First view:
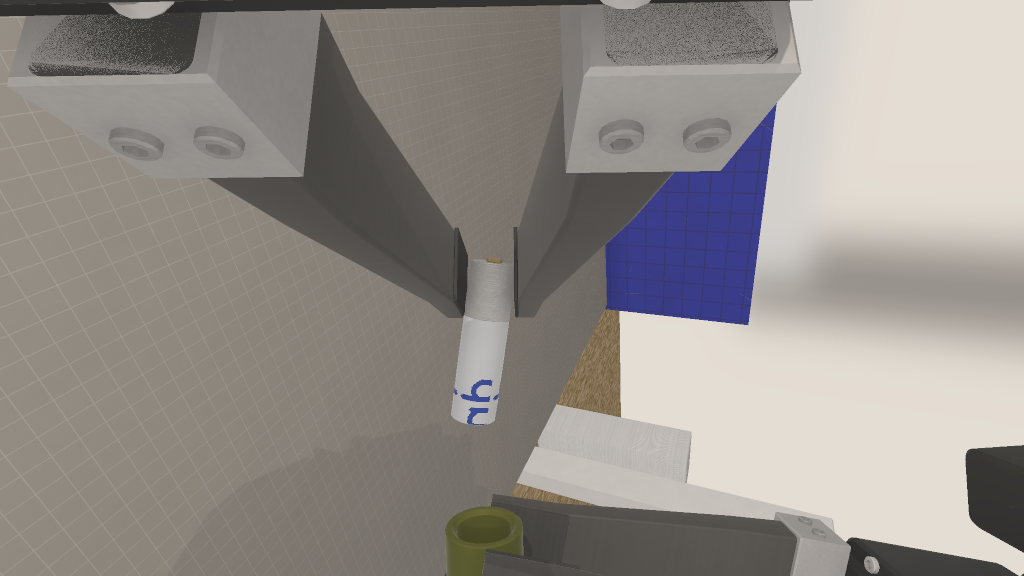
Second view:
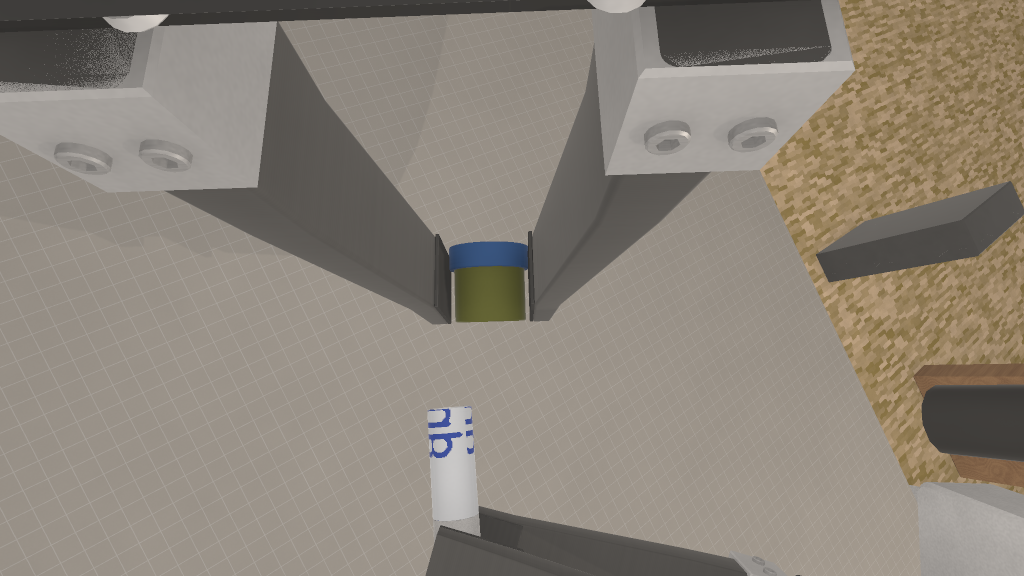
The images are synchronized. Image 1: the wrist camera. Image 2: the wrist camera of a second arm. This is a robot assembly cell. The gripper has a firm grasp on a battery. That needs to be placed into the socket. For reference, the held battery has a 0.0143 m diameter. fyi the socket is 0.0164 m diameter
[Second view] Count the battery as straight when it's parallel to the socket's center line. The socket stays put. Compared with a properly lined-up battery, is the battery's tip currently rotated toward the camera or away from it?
The tip is rotated 10° away from the camera.

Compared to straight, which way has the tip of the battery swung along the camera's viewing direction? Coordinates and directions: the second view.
Away from the camera

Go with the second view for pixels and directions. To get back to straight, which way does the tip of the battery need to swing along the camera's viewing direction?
Toward the camera

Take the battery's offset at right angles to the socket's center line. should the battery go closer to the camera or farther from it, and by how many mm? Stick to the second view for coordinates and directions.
closer to the camera, 5 mm

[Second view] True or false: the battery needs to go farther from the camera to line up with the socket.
False

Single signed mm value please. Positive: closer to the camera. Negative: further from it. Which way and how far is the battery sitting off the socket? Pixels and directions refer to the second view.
-5

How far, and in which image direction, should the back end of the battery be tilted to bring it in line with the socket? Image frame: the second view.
3° to the left

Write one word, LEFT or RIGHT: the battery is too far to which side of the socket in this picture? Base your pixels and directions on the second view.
LEFT
